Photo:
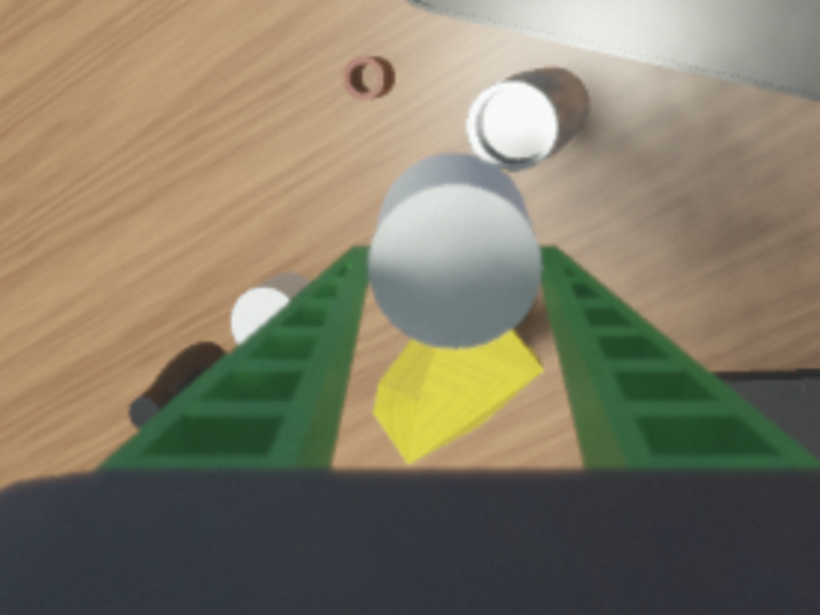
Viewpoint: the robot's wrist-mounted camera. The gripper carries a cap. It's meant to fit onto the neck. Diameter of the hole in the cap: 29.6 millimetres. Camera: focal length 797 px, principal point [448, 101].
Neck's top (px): [511, 126]
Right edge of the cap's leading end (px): [528, 222]
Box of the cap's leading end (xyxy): [380, 152, 528, 294]
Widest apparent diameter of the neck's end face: 88 px
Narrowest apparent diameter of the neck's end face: 86 px
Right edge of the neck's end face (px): [555, 128]
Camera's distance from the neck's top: 24.3 cm
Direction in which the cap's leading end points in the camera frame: [0.00, -0.18, 0.98]
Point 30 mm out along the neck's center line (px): [491, 137]
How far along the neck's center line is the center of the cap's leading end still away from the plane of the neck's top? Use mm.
Can't tell exactly when looking along the axis: probably 54 to 80 mm. A side view would settle it.
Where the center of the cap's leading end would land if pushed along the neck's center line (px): [508, 176]
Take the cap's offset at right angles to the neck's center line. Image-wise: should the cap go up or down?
Up
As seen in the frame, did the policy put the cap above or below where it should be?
Below
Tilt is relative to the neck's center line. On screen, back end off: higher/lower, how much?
Lower, 6°
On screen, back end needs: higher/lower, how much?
Higher, 6°
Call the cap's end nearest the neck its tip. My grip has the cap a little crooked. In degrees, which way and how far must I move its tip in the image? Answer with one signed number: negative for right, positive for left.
-14°
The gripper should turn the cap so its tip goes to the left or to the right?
So the tip goes to the right.
